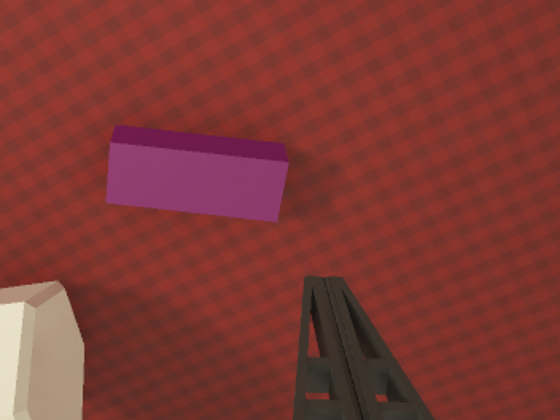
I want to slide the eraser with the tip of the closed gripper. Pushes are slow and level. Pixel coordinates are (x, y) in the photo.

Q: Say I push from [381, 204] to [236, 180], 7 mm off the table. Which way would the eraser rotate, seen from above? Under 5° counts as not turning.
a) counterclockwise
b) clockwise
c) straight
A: c

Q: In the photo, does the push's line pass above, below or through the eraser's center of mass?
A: Through it

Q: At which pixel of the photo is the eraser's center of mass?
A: [195, 172]

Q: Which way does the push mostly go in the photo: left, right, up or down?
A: left
